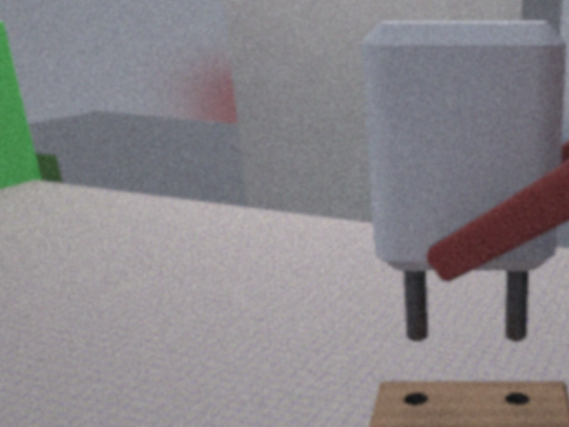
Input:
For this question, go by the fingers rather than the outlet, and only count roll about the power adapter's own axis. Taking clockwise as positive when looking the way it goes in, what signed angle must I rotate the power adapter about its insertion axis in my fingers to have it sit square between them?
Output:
14°

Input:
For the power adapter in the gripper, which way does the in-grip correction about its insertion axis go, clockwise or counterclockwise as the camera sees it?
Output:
clockwise

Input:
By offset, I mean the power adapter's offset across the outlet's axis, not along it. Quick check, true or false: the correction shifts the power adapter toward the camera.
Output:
True
